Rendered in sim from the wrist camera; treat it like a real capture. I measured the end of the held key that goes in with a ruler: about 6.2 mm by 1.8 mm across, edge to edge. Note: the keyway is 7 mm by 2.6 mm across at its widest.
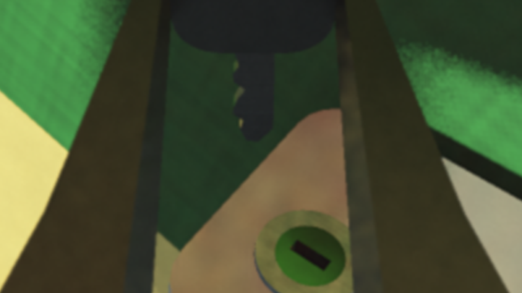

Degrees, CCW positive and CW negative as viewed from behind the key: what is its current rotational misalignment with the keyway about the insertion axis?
34.3°
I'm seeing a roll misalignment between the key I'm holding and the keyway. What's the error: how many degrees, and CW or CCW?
34.3° CCW
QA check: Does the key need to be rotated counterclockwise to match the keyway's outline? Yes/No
No
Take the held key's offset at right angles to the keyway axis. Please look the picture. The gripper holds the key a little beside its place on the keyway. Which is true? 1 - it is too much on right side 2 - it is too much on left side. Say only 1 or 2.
2
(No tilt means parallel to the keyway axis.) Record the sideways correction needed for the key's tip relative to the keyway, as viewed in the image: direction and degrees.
Left, 6.0°
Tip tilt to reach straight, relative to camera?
2.2° toward the camera.
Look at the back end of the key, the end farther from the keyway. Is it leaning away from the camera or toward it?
Toward it
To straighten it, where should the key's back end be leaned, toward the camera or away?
It should be leaned away from the camera.
